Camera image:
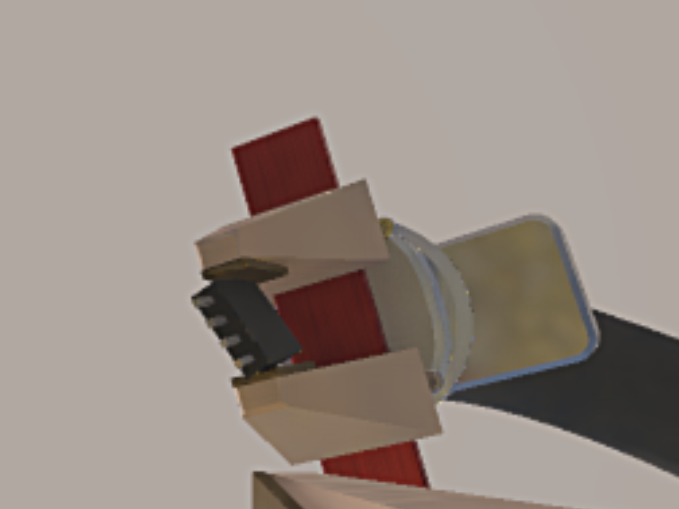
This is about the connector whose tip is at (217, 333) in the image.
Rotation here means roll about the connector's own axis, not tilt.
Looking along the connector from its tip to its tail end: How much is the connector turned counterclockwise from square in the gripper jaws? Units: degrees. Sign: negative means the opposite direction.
18

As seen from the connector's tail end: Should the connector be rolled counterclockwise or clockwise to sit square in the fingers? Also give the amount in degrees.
18° counterclockwise

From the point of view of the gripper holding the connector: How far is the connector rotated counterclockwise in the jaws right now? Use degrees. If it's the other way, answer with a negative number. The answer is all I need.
-18

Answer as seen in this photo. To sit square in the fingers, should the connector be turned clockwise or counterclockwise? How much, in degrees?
18° clockwise

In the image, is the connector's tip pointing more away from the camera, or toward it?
toward
